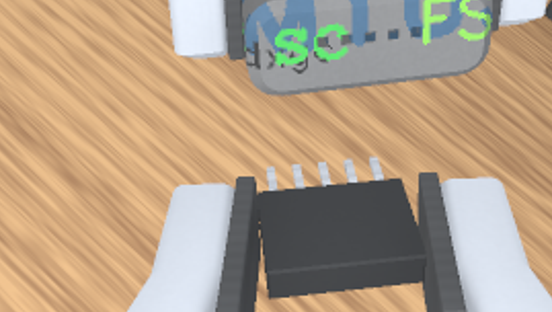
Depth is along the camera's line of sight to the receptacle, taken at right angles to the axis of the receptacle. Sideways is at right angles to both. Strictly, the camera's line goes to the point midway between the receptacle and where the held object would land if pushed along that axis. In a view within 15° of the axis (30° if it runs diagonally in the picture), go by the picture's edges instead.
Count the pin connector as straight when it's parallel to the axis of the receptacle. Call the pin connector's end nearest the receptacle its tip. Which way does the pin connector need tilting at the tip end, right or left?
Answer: Left
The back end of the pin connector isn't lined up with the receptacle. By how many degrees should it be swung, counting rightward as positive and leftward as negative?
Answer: +4.5°
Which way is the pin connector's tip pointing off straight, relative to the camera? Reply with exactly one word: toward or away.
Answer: toward
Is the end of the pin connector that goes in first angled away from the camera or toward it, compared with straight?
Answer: toward
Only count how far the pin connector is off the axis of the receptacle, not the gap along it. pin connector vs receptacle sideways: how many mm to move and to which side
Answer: 13.4 mm, right
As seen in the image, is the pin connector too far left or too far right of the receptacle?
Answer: Too far left
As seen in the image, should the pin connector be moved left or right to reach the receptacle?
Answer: Right
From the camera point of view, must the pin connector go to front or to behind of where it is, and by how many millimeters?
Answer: To front, 6.6 mm
